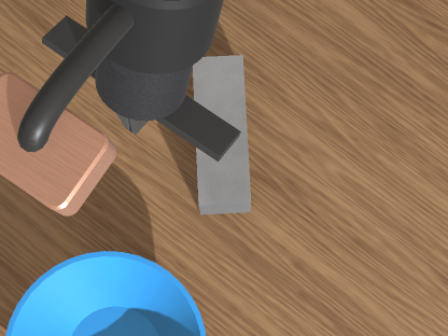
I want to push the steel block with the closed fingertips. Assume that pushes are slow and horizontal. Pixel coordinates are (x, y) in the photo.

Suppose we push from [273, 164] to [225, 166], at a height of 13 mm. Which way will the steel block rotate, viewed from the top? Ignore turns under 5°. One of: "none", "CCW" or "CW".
CW
